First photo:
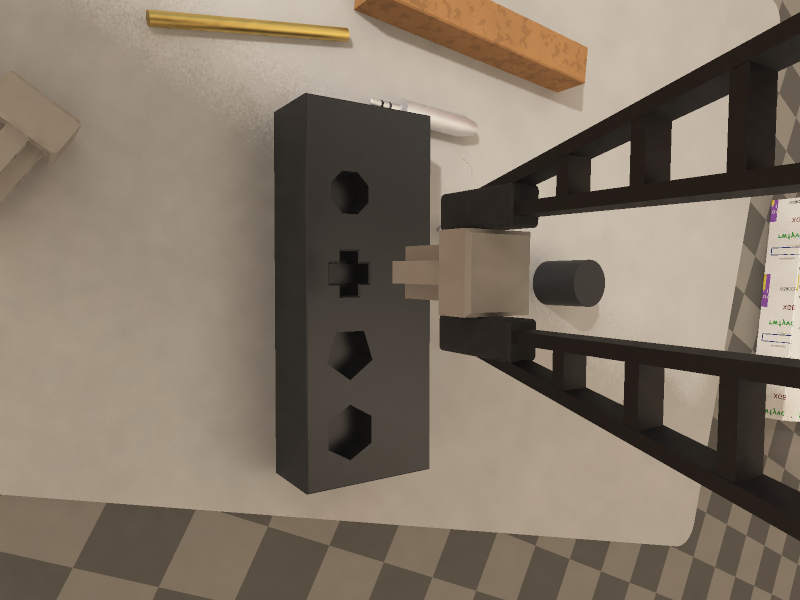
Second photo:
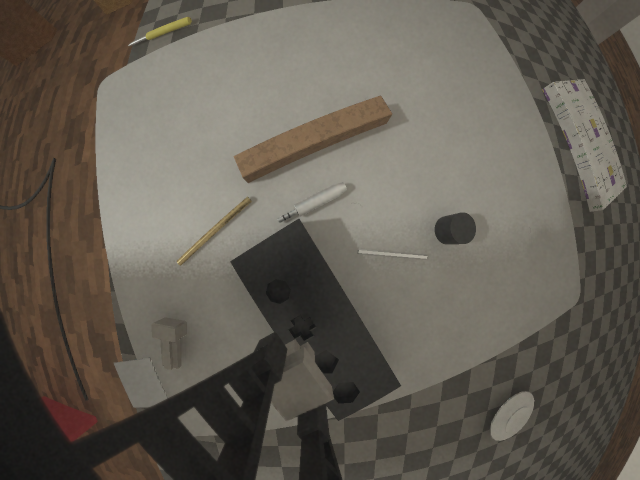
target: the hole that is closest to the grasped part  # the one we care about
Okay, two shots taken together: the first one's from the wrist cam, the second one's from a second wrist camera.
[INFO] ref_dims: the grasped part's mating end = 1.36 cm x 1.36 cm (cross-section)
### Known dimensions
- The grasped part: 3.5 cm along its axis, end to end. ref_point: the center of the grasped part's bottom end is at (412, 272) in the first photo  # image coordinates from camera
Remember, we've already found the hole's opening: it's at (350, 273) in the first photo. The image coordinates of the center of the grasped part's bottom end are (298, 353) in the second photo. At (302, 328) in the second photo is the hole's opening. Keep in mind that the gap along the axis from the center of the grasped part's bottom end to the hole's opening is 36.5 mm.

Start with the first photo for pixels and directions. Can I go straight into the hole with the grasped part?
No. Move the grasped part 1 mm away from the camera. Then push it straight in.
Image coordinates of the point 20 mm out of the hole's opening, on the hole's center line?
(382, 272)
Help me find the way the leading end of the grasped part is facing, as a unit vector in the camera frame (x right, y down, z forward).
[-0.55, -0.04, 0.84]
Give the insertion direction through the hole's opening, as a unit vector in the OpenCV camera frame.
[-0.55, -0.03, 0.84]
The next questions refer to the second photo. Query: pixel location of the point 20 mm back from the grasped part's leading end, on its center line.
(296, 373)
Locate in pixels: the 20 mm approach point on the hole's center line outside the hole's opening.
(300, 340)
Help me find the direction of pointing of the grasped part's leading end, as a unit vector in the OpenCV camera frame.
[0.00, 0.00, 1.00]
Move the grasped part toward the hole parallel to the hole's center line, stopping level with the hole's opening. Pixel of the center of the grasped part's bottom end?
(300, 329)
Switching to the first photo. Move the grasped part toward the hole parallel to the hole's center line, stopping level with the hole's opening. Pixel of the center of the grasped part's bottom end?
(347, 273)
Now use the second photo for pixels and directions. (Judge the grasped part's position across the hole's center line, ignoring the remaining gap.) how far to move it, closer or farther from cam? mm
closer, 1 mm
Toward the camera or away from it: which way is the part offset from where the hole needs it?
Away
